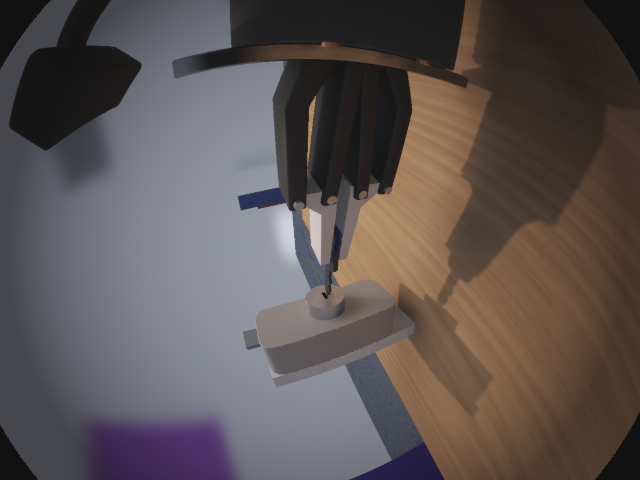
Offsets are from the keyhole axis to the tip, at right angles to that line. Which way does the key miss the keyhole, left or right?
right

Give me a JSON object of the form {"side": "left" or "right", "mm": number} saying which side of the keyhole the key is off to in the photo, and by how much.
{"side": "right", "mm": 2.5}

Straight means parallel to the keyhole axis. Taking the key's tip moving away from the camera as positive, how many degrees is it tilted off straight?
16°

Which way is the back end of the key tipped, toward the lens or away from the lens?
Toward the lens

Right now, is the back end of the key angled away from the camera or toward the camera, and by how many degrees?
Toward the camera, 16 degrees

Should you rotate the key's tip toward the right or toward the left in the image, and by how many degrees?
Toward the right, 6°
